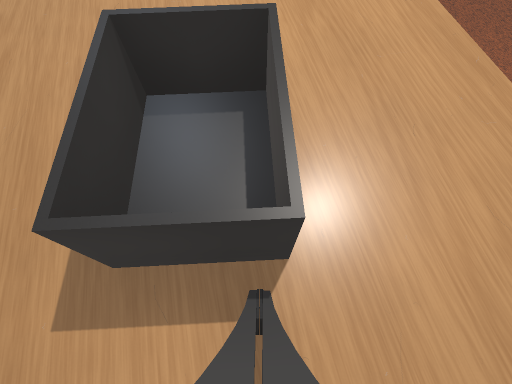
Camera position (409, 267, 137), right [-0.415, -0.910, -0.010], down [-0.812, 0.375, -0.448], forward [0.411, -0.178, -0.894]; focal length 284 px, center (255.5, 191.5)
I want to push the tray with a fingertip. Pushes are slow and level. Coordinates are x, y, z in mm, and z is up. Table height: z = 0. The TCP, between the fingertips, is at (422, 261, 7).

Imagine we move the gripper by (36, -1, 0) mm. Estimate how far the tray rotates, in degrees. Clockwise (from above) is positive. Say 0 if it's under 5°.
0
